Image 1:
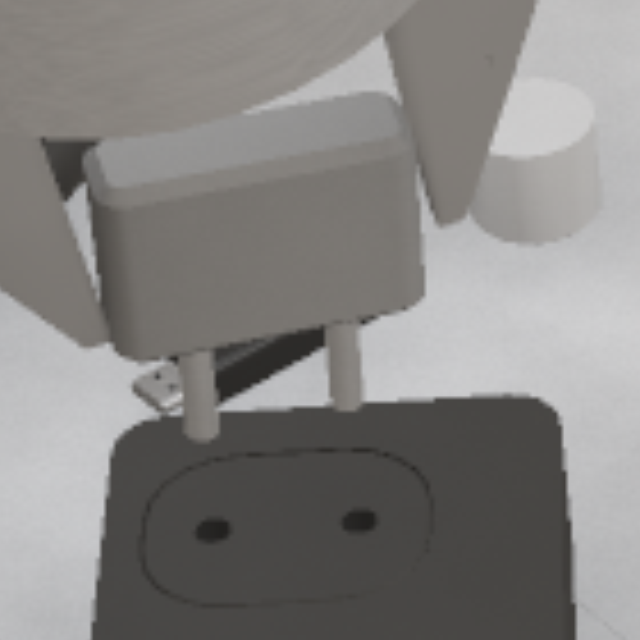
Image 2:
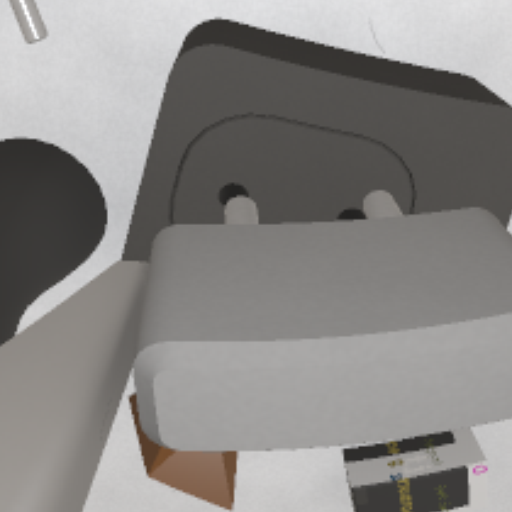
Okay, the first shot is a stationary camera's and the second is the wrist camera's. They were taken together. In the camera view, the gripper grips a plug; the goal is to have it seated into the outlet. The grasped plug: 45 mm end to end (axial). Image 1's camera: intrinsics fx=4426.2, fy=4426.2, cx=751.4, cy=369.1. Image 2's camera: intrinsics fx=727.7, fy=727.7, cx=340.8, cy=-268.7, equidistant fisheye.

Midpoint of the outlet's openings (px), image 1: [286, 526]
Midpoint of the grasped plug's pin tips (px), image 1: [275, 418]
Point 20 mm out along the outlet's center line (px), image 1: [268, 407]
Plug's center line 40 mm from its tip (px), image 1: [251, 168]
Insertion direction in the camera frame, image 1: [0.05, 0.78, 0.63]
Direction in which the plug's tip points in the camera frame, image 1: [0.01, 0.78, 0.63]
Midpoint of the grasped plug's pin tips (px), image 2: [309, 206]
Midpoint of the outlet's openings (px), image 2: [293, 210]
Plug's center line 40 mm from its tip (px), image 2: [365, 373]
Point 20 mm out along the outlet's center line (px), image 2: [303, 268]
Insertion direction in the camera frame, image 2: [-0.13, 0.22, 0.97]
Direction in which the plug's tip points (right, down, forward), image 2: [-0.16, 0.21, 0.96]
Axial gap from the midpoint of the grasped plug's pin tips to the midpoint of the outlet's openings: 12.7 mm
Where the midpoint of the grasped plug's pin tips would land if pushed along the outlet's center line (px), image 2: [302, 174]
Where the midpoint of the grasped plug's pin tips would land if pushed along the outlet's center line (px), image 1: [287, 493]
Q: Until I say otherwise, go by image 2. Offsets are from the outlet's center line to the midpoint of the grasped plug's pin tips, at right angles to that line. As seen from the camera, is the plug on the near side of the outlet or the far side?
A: near
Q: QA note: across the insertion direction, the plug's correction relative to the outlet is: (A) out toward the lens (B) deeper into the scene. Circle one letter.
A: B
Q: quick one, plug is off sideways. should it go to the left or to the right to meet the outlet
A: to the left
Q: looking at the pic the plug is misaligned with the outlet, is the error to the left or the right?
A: to the right
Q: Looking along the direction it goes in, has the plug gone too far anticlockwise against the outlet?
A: Yes
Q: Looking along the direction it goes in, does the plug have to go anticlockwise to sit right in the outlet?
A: No
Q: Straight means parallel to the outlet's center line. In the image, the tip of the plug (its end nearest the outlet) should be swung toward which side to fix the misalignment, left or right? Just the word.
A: right
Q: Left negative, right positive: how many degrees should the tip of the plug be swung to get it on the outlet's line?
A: 2°
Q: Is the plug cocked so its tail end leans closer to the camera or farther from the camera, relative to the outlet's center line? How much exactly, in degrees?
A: Farther, 1°
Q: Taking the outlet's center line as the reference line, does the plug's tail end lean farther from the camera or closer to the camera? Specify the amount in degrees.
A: Farther, 1°
